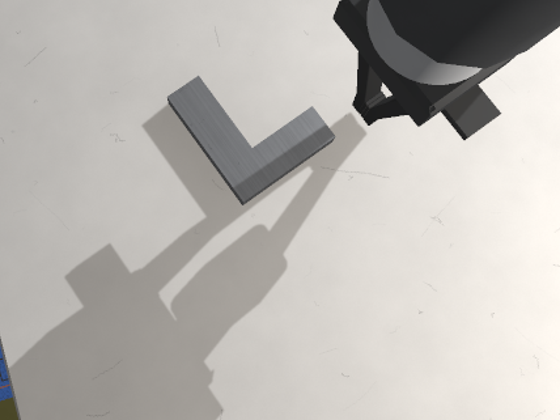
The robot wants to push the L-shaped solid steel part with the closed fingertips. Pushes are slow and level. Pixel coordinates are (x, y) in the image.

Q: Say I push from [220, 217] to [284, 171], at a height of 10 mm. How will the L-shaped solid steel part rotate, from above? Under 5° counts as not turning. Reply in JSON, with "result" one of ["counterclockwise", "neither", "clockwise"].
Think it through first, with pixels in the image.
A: In the image, it goes mostly right.
The center of mass is at [246, 142].
The push's line passes below the center of mass.
Pushing right, below the center of mass, turns it counterclockwise.
Answer: {"result": "counterclockwise"}
